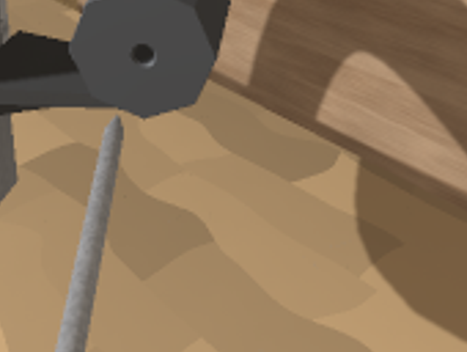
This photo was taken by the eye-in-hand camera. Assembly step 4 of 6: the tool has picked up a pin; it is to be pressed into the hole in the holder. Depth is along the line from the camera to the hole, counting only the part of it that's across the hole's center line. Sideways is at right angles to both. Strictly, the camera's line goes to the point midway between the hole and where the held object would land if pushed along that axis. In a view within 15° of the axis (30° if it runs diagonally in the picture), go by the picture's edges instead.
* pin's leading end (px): [117, 115]
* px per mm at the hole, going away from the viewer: 3.9
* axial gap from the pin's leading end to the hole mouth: 8.1 mm
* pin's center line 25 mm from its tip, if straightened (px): [86, 187]
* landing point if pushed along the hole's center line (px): [125, 96]
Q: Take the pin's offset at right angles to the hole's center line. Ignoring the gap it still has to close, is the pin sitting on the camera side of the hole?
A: No
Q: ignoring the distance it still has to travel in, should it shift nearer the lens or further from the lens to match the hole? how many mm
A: nearer the lens, 11.6 mm
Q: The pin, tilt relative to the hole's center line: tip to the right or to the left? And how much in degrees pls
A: 7° left
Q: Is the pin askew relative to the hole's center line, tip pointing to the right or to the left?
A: left
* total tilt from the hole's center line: 7°
